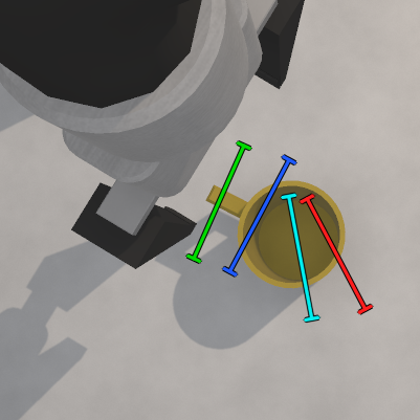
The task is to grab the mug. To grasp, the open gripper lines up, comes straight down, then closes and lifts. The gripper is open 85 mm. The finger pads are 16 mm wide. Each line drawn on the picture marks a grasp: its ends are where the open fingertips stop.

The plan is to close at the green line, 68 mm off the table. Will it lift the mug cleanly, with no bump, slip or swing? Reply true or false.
true
